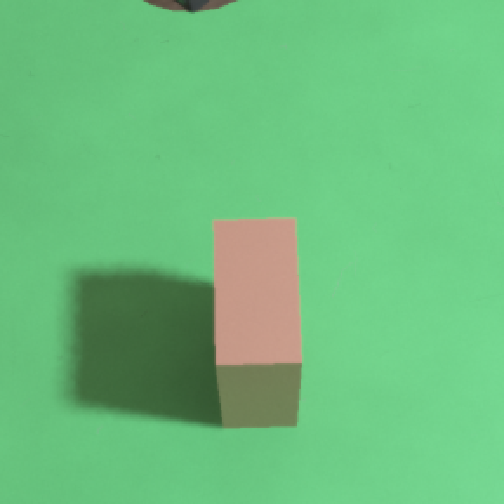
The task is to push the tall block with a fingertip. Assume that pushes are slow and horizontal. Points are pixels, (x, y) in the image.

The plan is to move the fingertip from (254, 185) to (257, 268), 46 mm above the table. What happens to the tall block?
It slides along with almost no turn.
